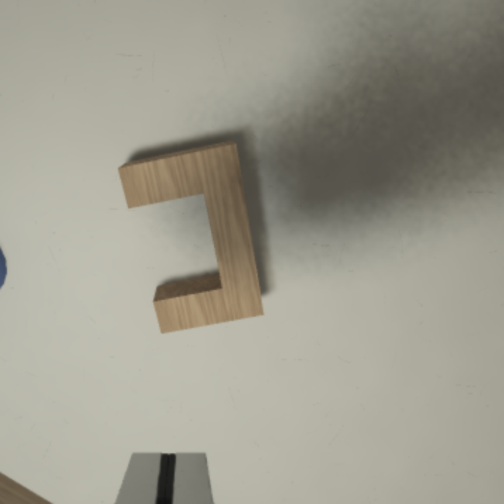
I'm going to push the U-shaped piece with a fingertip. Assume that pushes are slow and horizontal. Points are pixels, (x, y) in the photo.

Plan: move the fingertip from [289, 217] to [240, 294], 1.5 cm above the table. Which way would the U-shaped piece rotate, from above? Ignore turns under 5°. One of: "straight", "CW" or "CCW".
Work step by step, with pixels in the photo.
In the photo, it goes mostly down.
The center of mass is at [206, 238].
The push's line passes right of the center of mass.
Pushing down, right of the center of mass, turns it clockwise.
Answer: CW
